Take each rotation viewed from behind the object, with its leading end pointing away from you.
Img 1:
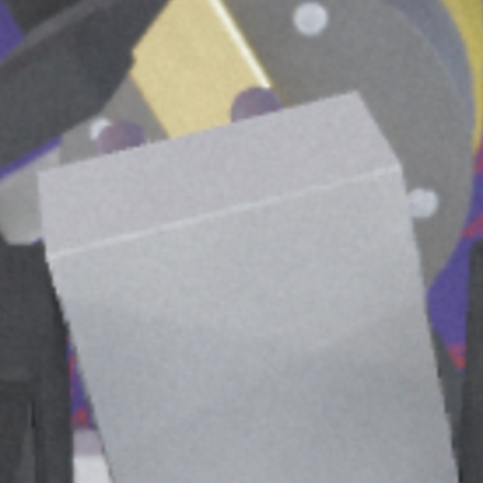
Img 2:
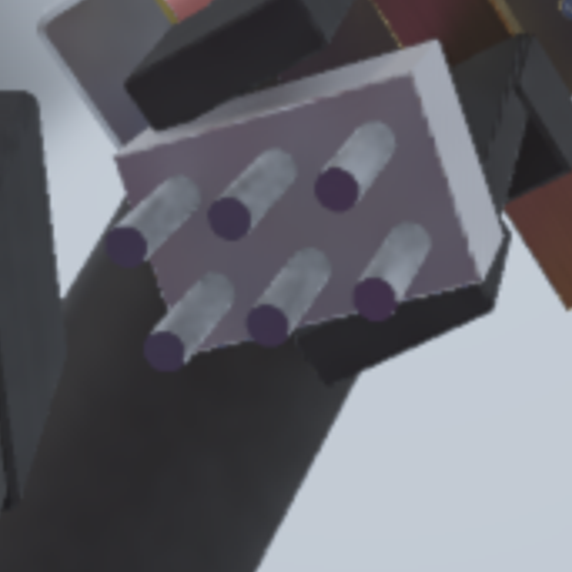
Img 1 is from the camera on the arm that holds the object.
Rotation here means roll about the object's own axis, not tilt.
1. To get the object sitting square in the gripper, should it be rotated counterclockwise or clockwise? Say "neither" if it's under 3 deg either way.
Clockwise
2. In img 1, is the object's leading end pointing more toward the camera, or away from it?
Away
